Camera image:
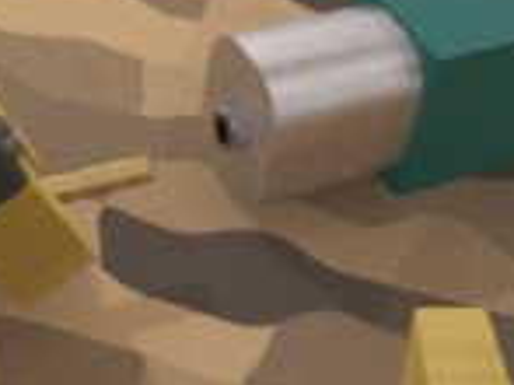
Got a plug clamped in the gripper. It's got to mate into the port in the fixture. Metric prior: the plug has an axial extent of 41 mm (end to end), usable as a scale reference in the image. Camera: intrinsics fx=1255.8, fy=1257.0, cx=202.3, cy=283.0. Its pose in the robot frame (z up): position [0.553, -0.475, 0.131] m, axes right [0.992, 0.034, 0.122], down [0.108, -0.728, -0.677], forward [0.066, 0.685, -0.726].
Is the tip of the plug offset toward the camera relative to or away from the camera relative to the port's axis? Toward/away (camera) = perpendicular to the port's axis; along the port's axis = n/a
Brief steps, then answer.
Tip at [149, 168], port at [222, 131]
Gap along the axis ≈ 13.3 mm
Pushed straight in, it lands at [232, 147]
Its miss has a component of 5.8 px toward the camera
Scale that way ≈ 3.0 px/mm
Offset = 5.8 / 3.0 = 1.9 mm
=> Toward

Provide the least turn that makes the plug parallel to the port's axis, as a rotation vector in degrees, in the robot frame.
[0, -1, 0]

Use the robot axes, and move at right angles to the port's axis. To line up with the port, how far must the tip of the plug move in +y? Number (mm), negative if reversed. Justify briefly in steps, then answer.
Move down in the image ≈ -2.7 mm, along [0.35, -0.62, -0.70]
Move away from the camera ≈ 1.9 mm, along [-0.34, 0.61, -0.71]
y: -2.7 × -0.62 + 1.9 × 0.61 = 2.8 mm
=> 2.8

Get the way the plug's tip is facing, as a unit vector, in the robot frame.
[0.87, 0.48, -0.01]
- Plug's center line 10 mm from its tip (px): [84, 183]
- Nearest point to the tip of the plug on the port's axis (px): [140, 151]
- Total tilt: 1 deg
